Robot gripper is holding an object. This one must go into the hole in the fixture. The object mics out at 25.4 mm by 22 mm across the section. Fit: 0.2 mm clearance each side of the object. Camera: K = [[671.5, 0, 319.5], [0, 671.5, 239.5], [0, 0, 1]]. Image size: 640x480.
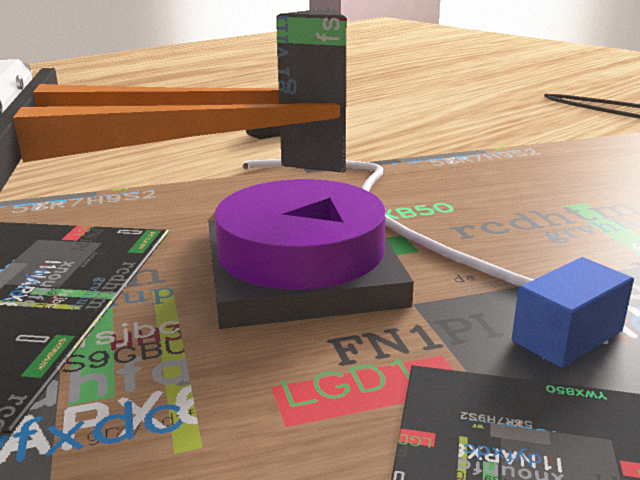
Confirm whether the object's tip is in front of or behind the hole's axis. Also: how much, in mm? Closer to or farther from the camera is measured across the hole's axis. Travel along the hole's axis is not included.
1 mm behind

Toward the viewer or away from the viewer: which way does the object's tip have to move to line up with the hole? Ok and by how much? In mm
1 mm toward

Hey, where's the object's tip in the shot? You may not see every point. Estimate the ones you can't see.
(319, 164)

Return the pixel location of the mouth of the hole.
(318, 211)

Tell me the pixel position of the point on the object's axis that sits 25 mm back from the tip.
(318, 98)

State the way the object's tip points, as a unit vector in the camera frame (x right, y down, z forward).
[0.01, 0.90, 0.43]

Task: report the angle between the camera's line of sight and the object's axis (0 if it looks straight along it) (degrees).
71

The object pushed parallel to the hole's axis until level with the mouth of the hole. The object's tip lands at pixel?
(320, 210)
